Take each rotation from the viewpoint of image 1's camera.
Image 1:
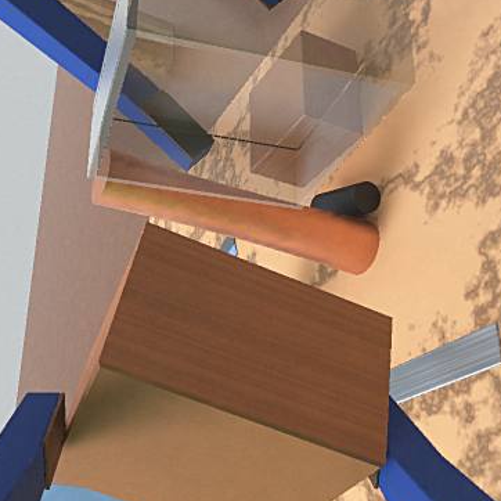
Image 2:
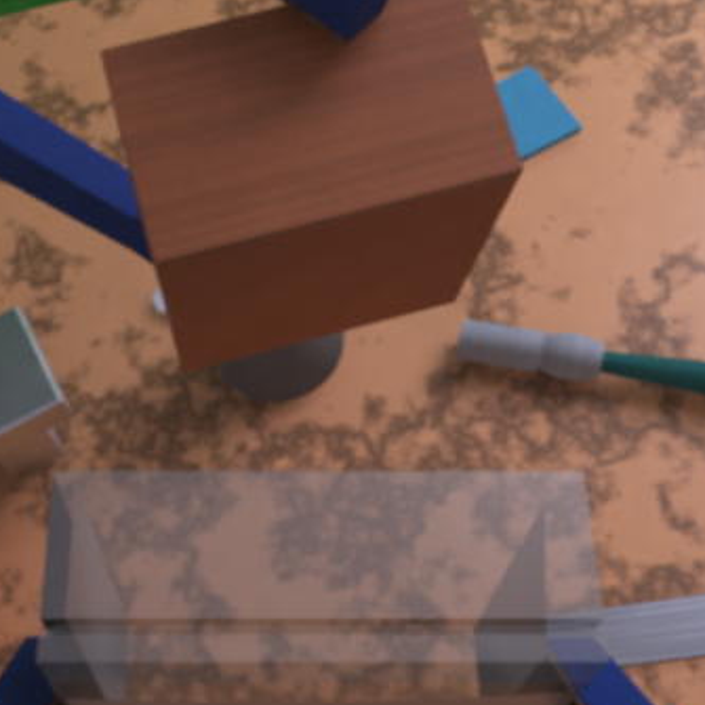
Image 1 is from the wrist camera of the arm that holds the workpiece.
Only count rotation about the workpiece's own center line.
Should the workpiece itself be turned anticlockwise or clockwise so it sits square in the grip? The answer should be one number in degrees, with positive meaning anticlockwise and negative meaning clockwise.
+18

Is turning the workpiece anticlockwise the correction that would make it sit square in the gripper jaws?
Yes
